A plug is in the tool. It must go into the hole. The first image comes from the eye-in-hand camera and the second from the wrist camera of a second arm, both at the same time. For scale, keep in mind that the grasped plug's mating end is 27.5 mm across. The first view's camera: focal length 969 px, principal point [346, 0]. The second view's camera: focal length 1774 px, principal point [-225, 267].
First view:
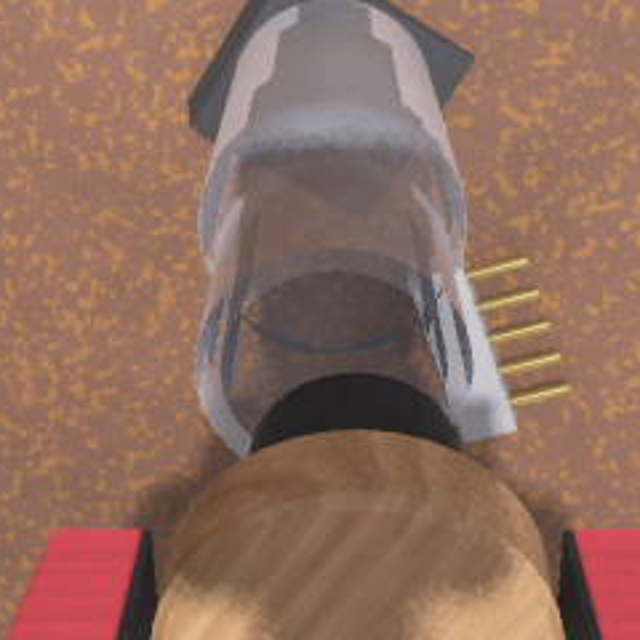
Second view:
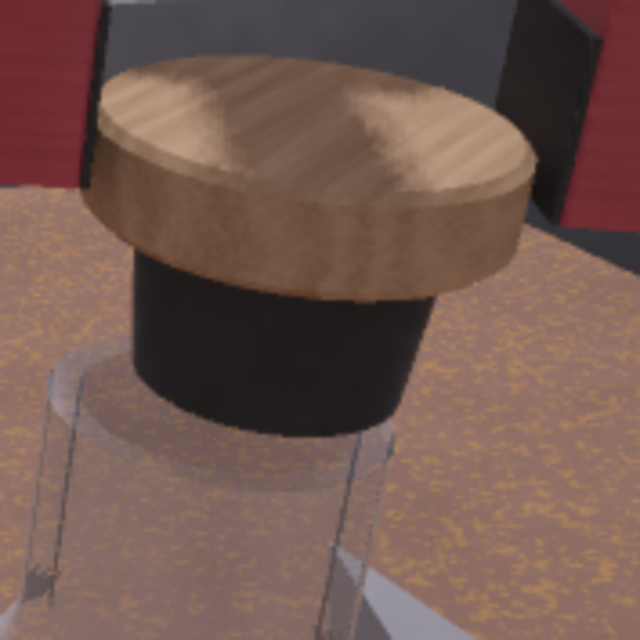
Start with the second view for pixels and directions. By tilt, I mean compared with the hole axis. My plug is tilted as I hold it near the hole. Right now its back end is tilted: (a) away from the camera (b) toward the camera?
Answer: b

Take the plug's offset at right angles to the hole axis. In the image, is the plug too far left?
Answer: No

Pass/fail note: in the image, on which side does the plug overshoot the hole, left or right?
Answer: Right

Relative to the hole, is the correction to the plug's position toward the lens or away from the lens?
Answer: Away from the lens

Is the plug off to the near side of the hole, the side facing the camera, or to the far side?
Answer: near

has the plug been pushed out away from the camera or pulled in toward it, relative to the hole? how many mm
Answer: pulled in toward the camera, 6.2 mm
